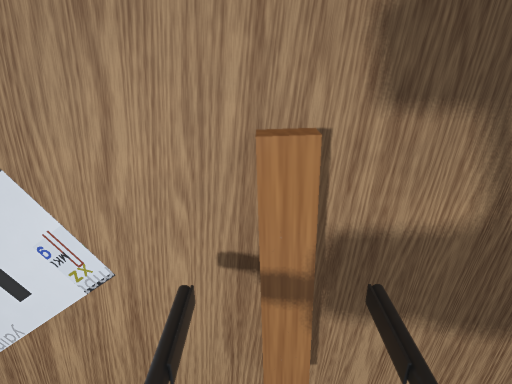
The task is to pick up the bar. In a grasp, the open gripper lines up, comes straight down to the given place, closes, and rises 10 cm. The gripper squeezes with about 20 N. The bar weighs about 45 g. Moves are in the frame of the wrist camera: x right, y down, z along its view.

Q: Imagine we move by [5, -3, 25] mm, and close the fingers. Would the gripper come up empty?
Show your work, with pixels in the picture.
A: Open fingertips: [212, 274] and [359, 273]
Their height above the table: 7 mm
Way in: clear.
The fingers overlap it by 9 mm from their tips.
Width at the pads: 28 mm
Once gripped, the pads press on it head-on.
Weight: about 45 g
Center of mass: [286, 274], 0 mm horizontally from the middle of where it's gripped
The pads can hold that.
Answer: No

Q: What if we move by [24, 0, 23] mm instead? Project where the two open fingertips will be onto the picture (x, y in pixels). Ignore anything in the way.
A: [245, 280] and [394, 279]

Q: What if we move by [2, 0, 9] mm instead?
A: [202, 288] and [365, 287]
